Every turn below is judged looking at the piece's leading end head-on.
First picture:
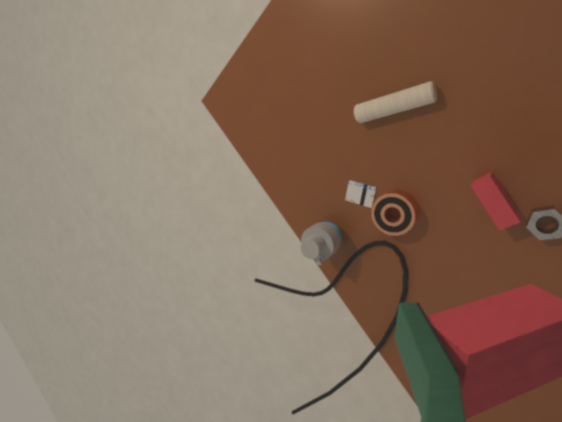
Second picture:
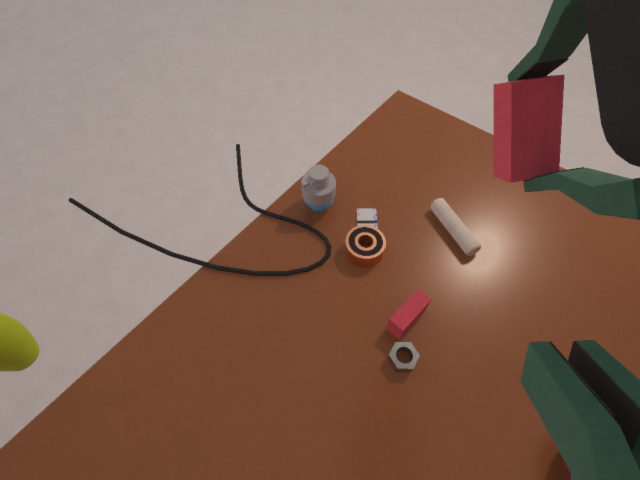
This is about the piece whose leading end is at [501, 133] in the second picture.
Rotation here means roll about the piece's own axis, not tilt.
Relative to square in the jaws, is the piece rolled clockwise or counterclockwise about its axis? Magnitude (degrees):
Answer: Clockwise, 19°

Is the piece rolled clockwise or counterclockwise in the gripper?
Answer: Clockwise
